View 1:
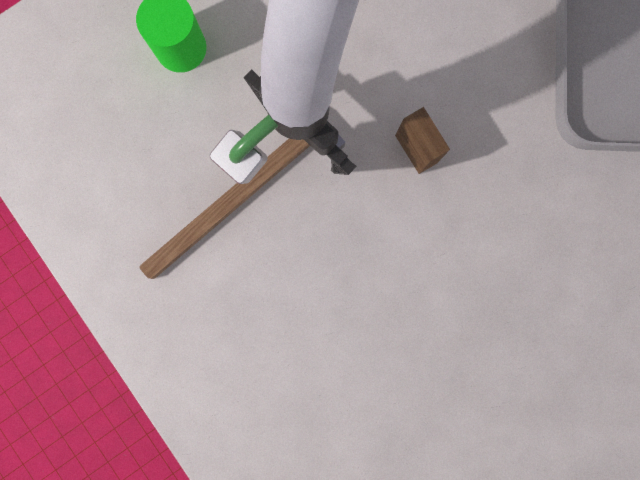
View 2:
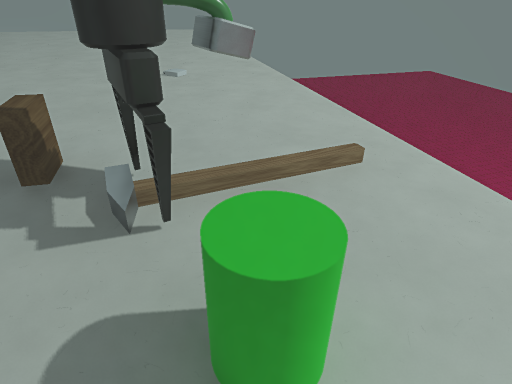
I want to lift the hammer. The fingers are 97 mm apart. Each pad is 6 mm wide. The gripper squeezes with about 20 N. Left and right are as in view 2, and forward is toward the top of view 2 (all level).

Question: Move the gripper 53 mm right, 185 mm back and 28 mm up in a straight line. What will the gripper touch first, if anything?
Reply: The hammer
